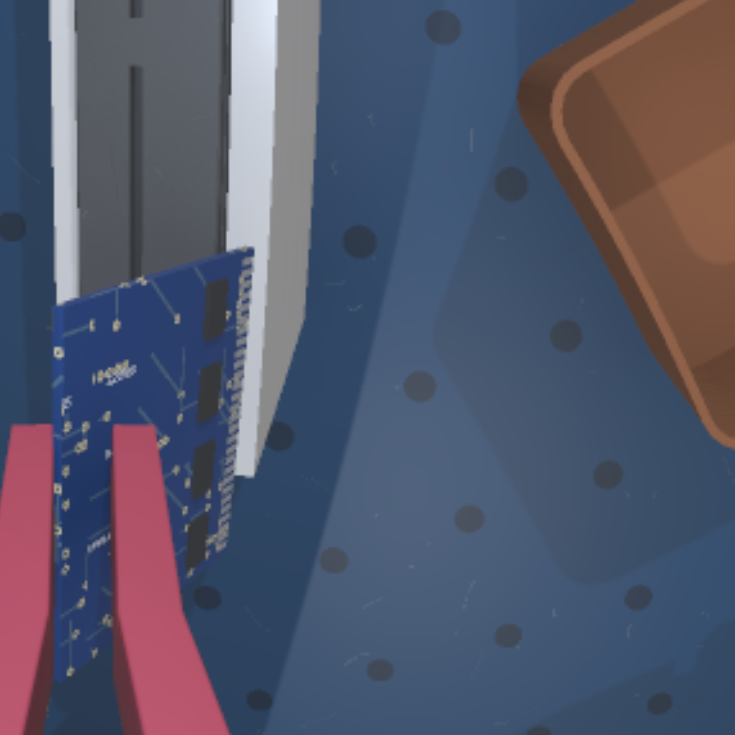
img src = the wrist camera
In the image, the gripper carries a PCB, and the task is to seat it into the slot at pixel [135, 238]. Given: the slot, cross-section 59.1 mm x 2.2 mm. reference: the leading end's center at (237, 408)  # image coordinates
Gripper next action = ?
Tilt the PCB's back end 21° to the right, pivoting on its leading end. Move the PCB 19.2 mm to the left and 28.8 mm toward the top of the picture. Then push it straight in.
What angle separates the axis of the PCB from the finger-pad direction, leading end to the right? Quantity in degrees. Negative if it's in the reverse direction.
38
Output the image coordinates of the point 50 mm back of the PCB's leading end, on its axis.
(57, 513)
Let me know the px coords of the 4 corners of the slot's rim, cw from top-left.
(129, 68), (142, 68), (140, 397), (128, 396)
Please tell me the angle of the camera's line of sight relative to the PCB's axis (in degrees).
34°
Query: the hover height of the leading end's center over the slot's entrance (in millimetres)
0.7 mm
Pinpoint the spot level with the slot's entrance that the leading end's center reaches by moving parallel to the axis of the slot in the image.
(237, 407)
